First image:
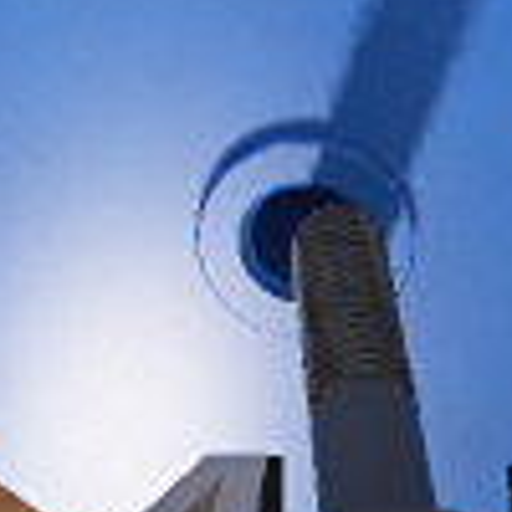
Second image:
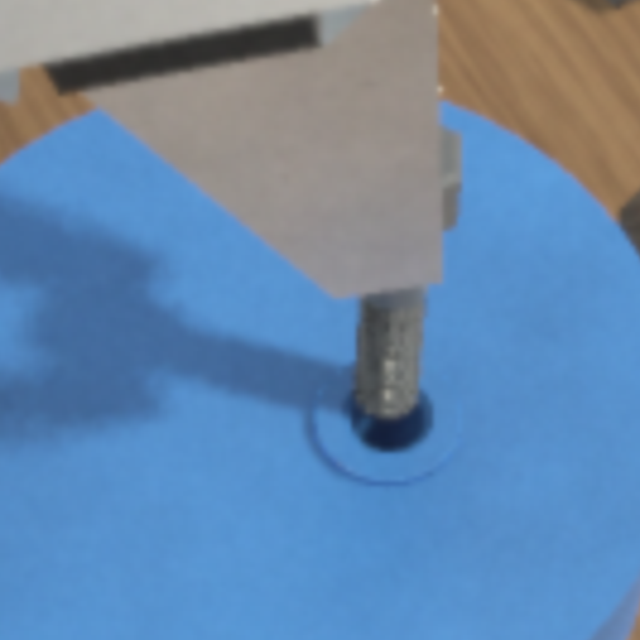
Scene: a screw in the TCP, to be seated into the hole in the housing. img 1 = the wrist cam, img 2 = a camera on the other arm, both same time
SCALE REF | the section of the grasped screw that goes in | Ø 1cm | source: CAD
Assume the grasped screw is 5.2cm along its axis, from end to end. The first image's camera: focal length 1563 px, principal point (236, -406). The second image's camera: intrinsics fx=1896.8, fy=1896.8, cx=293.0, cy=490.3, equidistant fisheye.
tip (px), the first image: (338, 245)
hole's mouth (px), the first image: (305, 243)
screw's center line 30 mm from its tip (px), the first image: (371, 467)
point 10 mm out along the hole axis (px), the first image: (303, 303)
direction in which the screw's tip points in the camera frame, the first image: [-0.03, -0.21, 0.98]
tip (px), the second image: (385, 394)
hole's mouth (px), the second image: (387, 415)
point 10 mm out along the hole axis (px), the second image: (389, 379)
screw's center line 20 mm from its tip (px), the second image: (391, 308)
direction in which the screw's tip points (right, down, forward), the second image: [-0.01, 0.58, 0.82]
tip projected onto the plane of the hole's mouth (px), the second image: (385, 396)
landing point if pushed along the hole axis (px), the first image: (338, 242)

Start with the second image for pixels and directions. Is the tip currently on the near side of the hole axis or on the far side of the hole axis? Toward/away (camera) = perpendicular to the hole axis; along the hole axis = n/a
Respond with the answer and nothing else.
far side

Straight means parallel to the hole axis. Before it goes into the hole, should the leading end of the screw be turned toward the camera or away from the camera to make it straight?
away
